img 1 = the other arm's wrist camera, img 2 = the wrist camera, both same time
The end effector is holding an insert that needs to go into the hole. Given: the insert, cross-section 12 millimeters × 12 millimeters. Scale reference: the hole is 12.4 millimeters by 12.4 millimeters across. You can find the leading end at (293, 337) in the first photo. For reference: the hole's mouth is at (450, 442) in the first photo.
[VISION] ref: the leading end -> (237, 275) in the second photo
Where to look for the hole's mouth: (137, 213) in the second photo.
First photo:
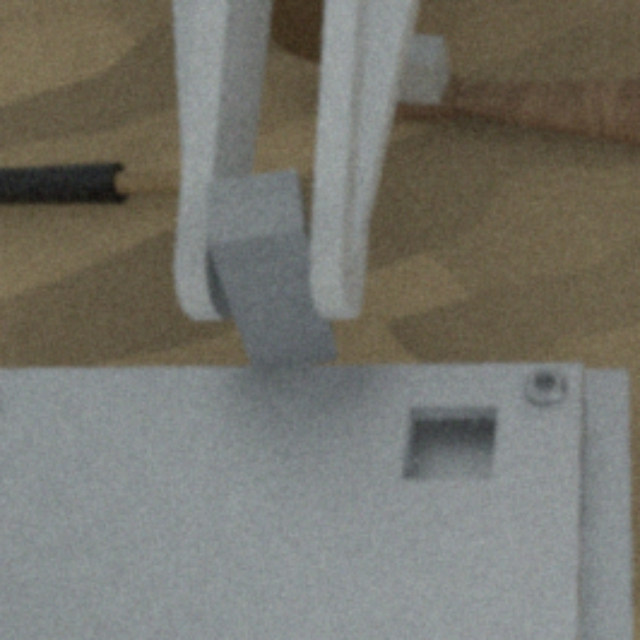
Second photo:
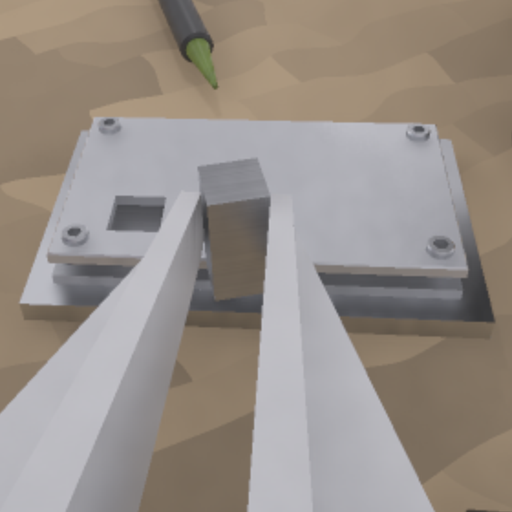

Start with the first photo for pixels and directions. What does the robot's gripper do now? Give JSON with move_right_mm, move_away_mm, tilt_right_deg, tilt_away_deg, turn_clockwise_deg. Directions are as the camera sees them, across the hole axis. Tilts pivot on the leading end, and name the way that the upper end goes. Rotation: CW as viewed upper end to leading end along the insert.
{"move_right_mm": 17.2, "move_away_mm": -26.5, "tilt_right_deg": -1, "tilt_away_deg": 0, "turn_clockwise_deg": 14}
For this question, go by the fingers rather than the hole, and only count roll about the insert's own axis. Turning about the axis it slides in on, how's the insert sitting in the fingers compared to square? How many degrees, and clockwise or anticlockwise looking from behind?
14.1 degrees anticlockwise
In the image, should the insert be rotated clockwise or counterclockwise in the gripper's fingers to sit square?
clockwise
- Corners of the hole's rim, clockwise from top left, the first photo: (410, 407), (498, 406), (492, 479), (400, 480)
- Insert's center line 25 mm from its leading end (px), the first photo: (256, 213)
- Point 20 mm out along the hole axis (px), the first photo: (431, 348)
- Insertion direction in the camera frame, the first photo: [0.02, 0.65, 0.76]
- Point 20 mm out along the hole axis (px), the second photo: (127, 145)
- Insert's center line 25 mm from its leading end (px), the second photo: (233, 186)
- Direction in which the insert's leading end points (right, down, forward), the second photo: [0.05, 0.74, 0.67]
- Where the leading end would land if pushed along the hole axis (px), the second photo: (237, 276)
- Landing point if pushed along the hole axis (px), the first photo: (294, 338)
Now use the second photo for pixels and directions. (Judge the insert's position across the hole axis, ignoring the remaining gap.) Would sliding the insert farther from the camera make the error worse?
No
